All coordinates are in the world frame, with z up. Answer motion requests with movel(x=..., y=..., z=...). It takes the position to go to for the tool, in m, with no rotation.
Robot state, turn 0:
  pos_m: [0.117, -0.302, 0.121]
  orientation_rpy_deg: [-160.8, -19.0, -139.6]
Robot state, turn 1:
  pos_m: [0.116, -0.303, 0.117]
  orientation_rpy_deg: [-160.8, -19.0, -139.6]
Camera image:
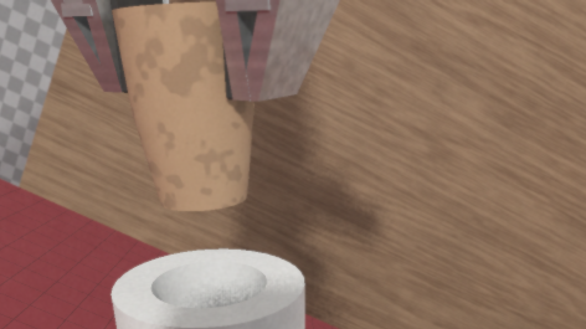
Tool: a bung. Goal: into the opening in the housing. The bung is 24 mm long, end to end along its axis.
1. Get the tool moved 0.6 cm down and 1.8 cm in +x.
movel(x=0.134, y=-0.303, z=0.111)
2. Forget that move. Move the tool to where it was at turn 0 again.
movel(x=0.117, y=-0.302, z=0.121)
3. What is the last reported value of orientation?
[-160.8, -19.0, -139.6]
